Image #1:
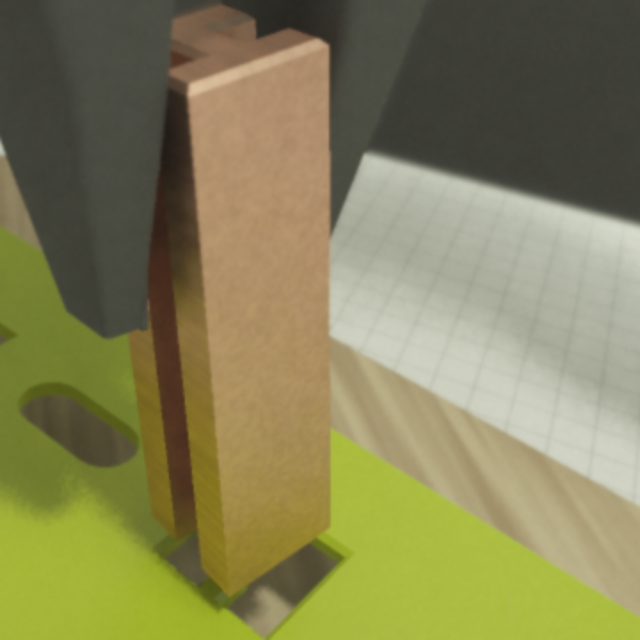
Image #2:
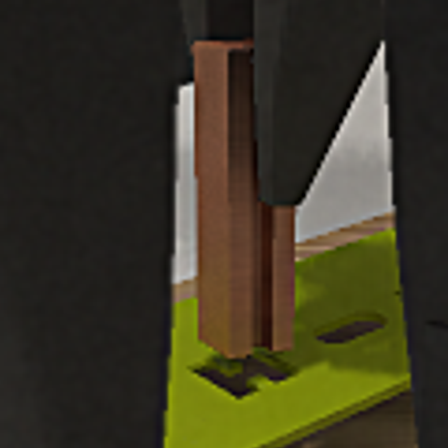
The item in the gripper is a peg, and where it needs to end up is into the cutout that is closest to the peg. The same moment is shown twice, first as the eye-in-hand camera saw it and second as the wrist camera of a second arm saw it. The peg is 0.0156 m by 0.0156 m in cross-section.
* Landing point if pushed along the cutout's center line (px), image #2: (245, 364)

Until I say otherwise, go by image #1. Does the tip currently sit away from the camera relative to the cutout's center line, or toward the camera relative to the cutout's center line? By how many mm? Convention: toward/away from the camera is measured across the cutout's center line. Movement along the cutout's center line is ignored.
Toward, 0.6 mm

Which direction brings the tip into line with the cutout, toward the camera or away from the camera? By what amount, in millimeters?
Away, 0.6 mm

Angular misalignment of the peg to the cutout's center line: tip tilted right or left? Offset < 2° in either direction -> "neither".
Right

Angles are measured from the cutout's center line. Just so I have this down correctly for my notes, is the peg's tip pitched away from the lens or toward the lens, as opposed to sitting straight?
Away
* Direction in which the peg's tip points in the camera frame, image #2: [-0.02, 0.91, 0.41]
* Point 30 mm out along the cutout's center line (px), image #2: (243, 241)
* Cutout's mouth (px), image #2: (244, 369)
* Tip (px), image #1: (240, 525)
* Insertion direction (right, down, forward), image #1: [-0.09, 0.87, 0.49]
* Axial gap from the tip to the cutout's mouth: 4.6 mm
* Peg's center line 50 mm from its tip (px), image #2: (245, 110)

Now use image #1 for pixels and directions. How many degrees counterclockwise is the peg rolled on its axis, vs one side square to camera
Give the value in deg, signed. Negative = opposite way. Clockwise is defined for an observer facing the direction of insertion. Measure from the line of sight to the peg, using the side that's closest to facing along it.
36
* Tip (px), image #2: (245, 346)

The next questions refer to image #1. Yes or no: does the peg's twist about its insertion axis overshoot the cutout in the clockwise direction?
Yes

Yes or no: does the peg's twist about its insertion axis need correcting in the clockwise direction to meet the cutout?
No
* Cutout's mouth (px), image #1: (253, 551)
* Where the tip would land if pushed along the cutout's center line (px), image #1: (236, 551)

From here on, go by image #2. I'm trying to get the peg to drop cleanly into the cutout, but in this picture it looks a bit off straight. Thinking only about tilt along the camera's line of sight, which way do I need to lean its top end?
Toward the camera

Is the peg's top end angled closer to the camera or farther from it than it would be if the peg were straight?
It's angled farther from the camera.
